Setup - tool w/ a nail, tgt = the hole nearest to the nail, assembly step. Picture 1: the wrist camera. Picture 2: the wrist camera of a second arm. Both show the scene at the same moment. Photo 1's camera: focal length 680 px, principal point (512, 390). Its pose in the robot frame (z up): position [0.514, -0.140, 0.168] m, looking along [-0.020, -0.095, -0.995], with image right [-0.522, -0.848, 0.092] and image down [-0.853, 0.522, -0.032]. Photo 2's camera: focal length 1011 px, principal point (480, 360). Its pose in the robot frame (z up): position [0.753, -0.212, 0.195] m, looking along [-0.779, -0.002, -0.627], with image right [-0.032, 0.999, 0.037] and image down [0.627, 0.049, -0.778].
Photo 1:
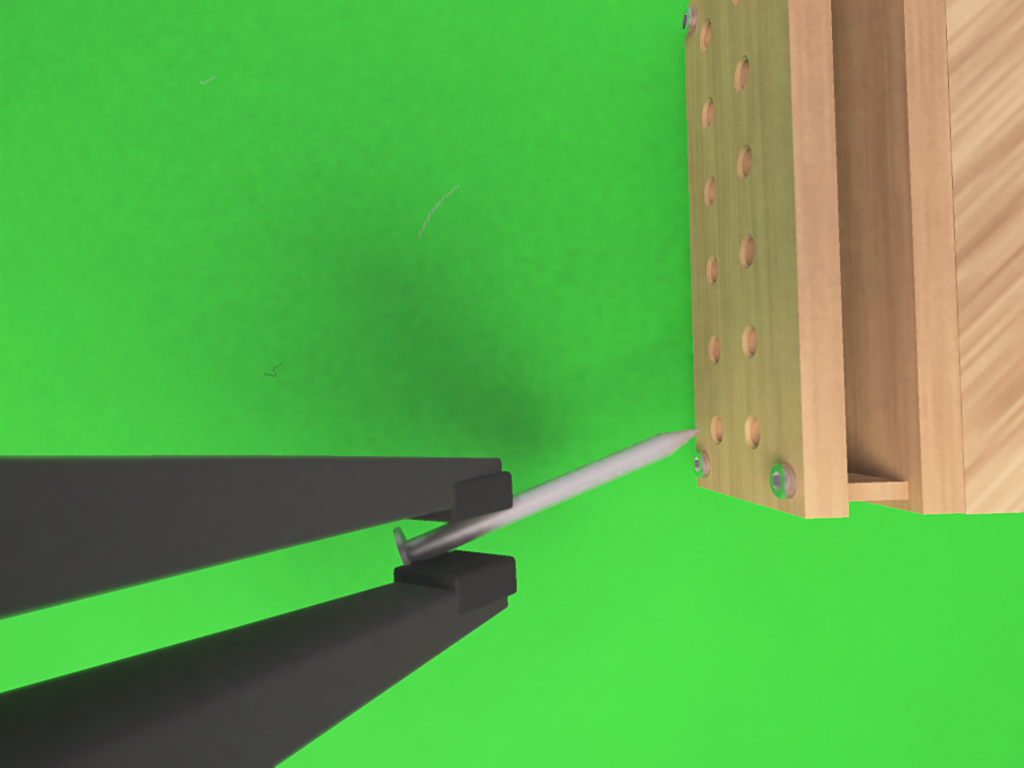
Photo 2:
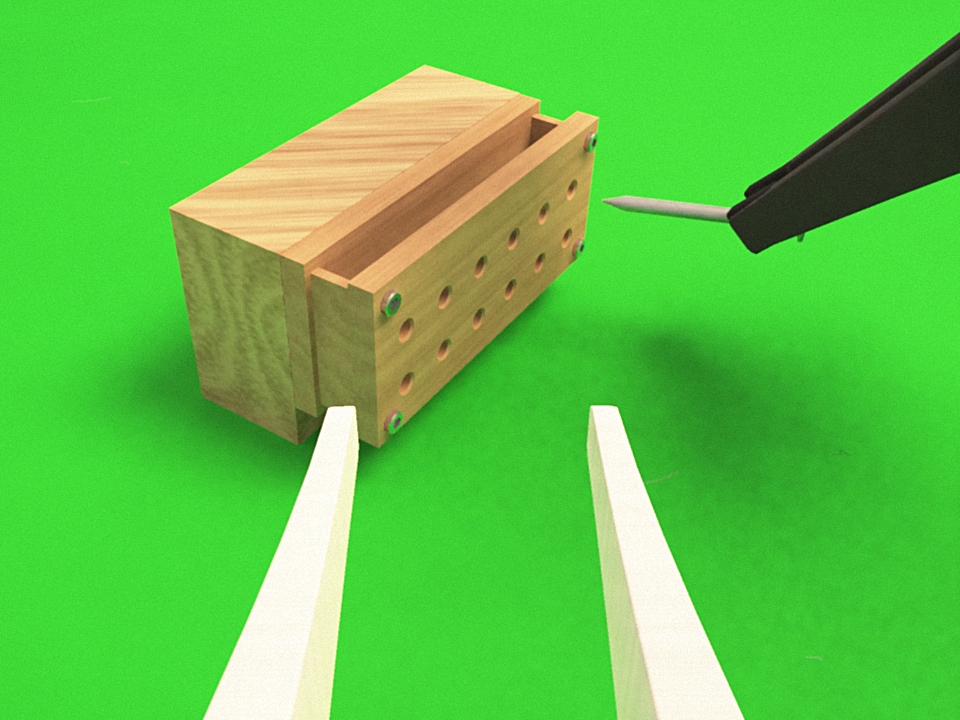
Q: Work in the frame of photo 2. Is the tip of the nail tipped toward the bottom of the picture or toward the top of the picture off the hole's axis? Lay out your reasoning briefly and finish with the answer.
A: Tip at (602, 200)
30 mm back along its center line: (703, 212)
If it were straight, that would be at (695, 232)
The difference has a component of 21.1 px toward the top of the picture
At about 3.51 px/mm, that's 21.1 / 3.51 = 6.0 mm
Its back end leans asin(6.0 / 30) = 12° that way, so its tip points toward the bottom of the picture
Answer: Down
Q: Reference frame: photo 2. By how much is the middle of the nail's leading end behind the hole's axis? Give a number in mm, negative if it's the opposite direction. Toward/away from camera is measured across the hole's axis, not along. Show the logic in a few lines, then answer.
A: Photo 2: tip at (602, 200), hole at (572, 189)
Photo 1: tip at (698, 430), hole at (752, 432)
Let g be the gap along the axis, d the offset away from photo 2's camera, and s the offset downward in photo 2
s ≈ 0.3 mm
In photo 2 it looks 9.5 mm out along the axis: 0.93 g + 0.37 d = 9.5
In photo 1 it looks -0.6 mm across the axis (down is positive): 0.83 d - 0.56 s = -0.6
Solving: g = 10.4 mm, d = -0.5 mm
Answer: -0.5
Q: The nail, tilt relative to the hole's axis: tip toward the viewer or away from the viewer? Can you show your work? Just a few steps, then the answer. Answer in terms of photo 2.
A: If it were straight, the nail would be seen about 70° from end-on
It's seen about 88° from end-on
Its back end leans 88 - 70 = 18° away from the viewer, so its tip points toward the viewer
Answer: Toward
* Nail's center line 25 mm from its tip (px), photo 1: (577, 481)
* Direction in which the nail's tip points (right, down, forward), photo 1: [0.92, -0.37, 0.11]
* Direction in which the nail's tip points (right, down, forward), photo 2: [-0.98, -0.14, 0.14]
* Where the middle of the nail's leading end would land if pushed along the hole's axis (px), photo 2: (571, 190)
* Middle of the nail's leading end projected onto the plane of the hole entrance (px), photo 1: (752, 428)
